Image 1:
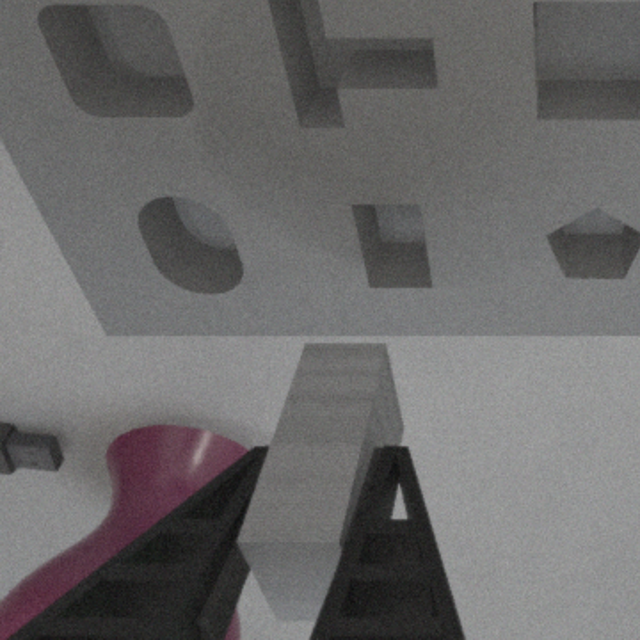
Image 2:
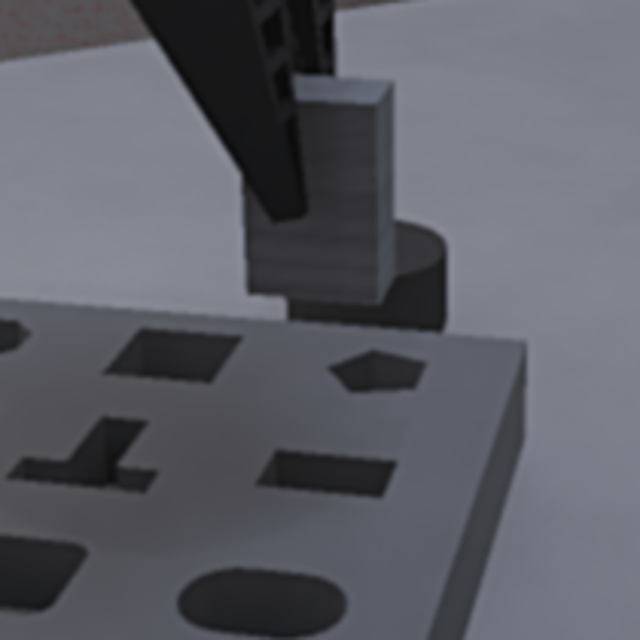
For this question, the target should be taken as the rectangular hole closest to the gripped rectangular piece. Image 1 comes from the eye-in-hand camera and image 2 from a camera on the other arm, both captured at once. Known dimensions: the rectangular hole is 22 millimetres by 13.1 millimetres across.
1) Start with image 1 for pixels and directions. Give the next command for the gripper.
It's lined up and straight, so push it straight in.

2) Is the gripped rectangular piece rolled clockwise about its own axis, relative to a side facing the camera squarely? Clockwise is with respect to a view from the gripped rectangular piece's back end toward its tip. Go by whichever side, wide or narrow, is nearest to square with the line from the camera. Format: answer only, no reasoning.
No
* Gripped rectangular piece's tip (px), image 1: (357, 387)
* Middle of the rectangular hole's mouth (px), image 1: (393, 248)
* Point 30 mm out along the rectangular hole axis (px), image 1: (363, 365)
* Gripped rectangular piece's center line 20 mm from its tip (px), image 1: (328, 498)
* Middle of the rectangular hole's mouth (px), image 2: (327, 473)
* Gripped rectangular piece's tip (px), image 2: (321, 284)
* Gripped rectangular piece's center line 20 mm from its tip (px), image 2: (318, 166)
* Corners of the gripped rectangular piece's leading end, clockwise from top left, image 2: (268, 265), (395, 274), (378, 305), (246, 295)
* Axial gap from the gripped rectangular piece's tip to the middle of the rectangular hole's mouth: 34.7 mm
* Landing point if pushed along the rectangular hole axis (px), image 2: (327, 473)
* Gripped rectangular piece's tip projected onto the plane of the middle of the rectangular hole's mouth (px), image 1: (393, 247)
